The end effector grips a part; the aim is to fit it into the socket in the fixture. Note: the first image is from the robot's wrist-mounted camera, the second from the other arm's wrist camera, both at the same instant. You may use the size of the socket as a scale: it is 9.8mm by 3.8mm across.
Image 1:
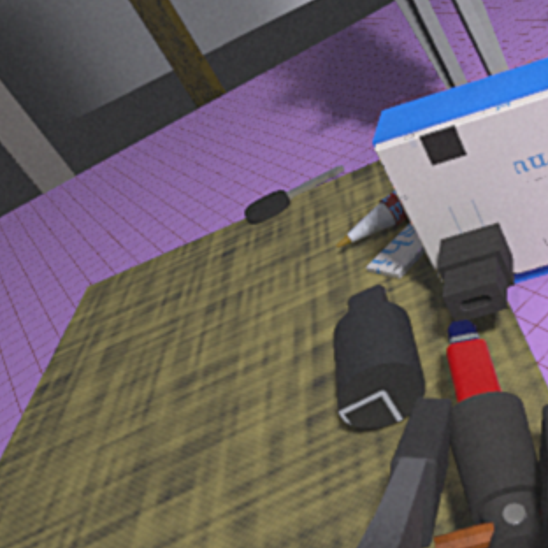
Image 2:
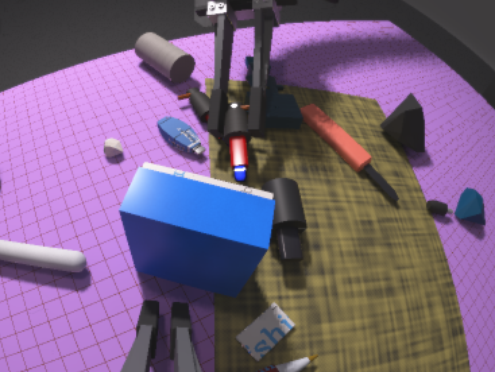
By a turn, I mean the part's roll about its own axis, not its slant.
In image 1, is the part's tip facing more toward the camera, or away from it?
Away

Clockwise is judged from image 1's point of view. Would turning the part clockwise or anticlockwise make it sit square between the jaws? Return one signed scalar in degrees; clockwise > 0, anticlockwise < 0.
+6

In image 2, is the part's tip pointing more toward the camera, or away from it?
Toward
